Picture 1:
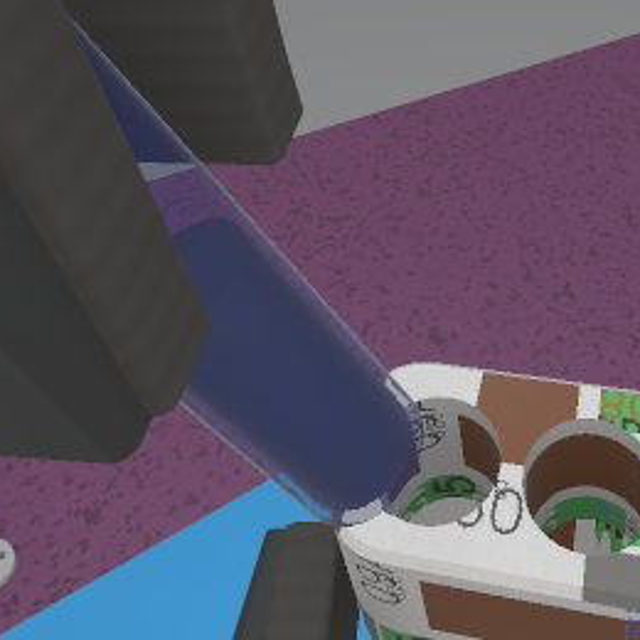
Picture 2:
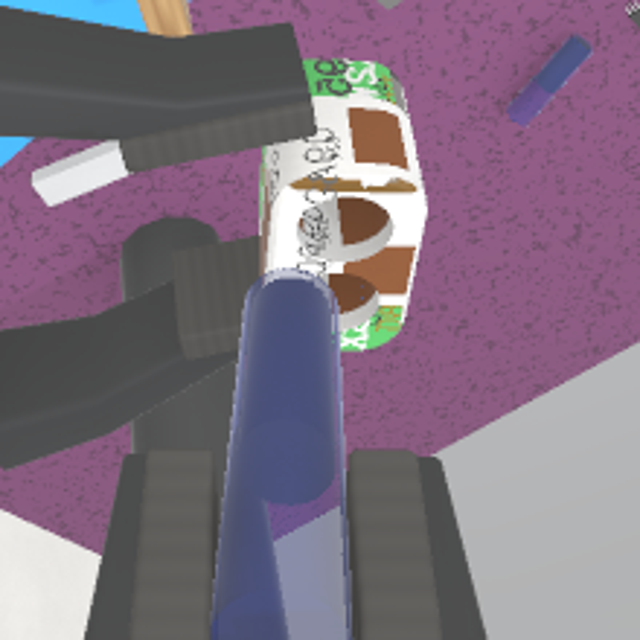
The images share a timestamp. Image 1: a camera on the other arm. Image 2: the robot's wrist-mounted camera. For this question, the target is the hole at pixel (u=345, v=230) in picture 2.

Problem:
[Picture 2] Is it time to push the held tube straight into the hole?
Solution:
Not yet. Swing the held tube's back end 2 degrees right and 20 degrees to the far side, pivoting on its tip. Move the held tube 9.3 mm right and 4.5 mm to the far side. Then slide it straight in.
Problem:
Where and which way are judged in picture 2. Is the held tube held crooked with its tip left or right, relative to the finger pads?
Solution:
Right
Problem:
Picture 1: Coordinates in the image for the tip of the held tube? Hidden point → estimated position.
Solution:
x=366, y=457
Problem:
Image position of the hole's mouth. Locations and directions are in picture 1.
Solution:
x=435, y=457
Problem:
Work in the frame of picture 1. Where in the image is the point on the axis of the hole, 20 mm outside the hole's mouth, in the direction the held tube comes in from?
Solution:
x=418, y=356
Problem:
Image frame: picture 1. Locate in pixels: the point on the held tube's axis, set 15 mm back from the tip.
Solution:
x=286, y=379
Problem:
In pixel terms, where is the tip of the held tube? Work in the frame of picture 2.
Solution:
x=291, y=306
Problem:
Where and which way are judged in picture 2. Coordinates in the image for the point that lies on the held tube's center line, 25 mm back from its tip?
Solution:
x=287, y=426
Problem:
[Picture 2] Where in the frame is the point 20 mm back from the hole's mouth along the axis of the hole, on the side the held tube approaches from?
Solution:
x=358, y=340
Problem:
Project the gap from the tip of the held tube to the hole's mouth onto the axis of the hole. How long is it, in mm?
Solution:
16.9 mm
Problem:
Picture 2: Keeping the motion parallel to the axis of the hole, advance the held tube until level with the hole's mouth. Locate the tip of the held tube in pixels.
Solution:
x=285, y=215
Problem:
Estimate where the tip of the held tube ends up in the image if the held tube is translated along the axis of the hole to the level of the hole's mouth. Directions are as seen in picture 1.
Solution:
x=387, y=539
